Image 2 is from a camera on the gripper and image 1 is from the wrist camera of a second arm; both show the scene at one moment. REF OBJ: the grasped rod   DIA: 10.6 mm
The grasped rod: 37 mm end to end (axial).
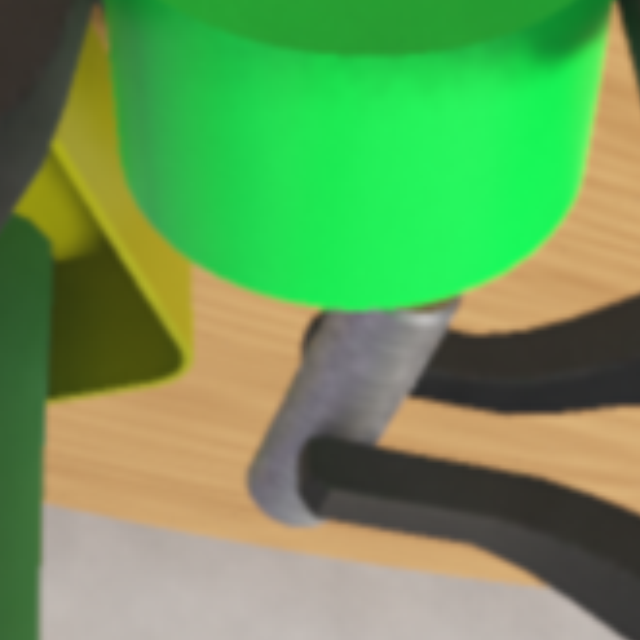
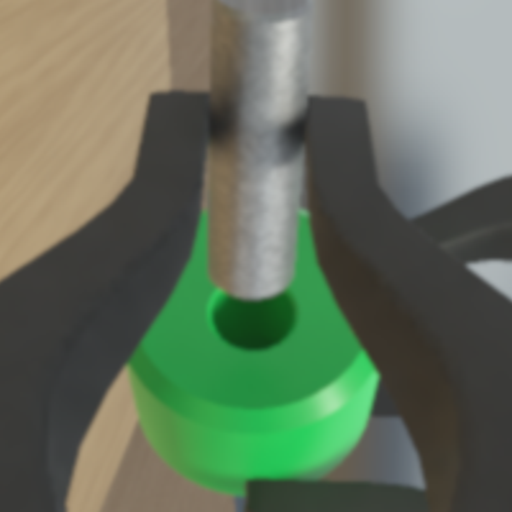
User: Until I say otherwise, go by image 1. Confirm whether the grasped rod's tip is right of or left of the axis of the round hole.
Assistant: right
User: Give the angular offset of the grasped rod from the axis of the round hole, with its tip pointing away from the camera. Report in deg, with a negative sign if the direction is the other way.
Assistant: 3
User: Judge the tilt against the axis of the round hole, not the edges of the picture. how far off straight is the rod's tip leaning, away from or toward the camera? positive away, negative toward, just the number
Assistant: +3°
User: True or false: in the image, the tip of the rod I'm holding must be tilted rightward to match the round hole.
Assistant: False
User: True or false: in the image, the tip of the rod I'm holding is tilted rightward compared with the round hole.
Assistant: True
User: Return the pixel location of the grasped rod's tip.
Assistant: (410, 274)
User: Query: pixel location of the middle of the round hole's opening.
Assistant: (373, 150)
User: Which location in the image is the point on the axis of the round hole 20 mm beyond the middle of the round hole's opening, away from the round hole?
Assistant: (366, 305)
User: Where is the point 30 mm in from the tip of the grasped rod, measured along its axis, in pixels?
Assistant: (311, 455)
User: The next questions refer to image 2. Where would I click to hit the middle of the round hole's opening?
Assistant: (253, 312)
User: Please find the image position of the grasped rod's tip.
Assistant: (250, 273)
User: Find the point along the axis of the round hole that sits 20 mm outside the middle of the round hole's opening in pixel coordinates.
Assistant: (253, 227)
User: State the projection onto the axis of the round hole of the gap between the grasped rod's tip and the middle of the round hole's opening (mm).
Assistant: 15.8 mm
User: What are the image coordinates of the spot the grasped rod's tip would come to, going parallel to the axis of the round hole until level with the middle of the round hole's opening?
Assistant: (250, 336)
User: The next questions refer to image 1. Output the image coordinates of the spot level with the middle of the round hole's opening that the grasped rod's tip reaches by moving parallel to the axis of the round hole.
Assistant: (420, 149)
